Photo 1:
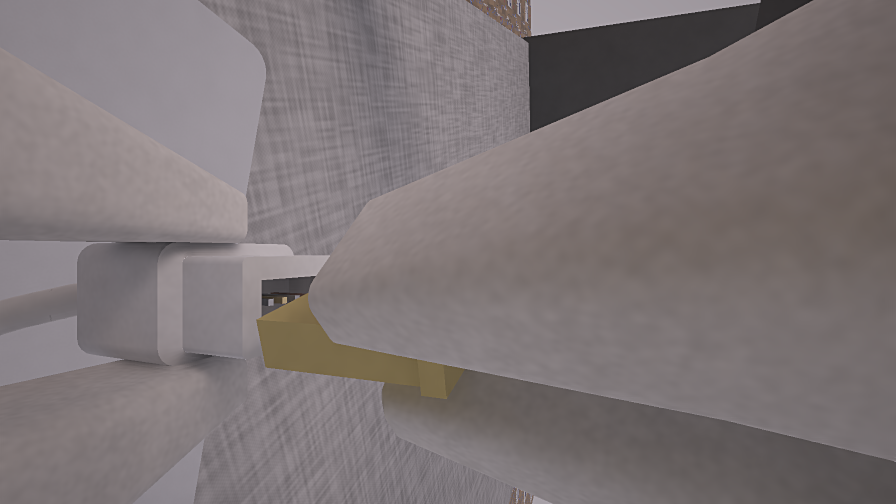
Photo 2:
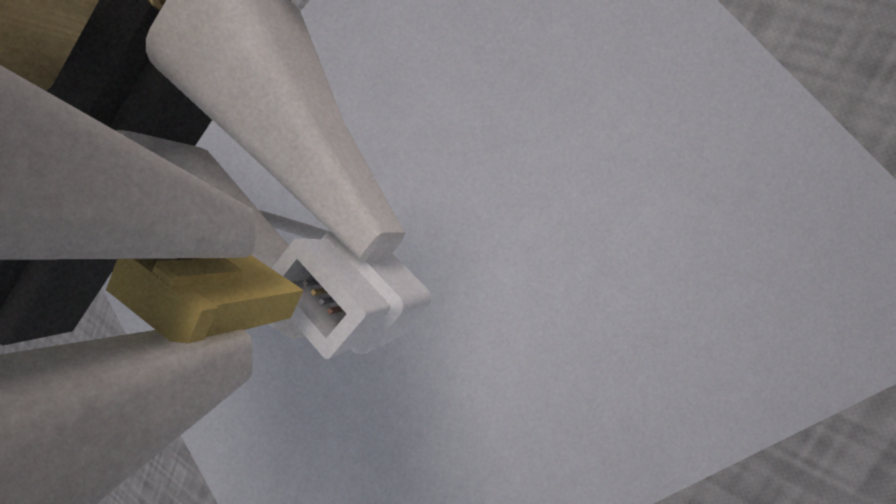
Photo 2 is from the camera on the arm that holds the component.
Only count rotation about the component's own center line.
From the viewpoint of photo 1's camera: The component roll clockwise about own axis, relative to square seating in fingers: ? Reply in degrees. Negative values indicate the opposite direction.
28

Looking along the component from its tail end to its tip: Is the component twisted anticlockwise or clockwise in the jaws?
clockwise
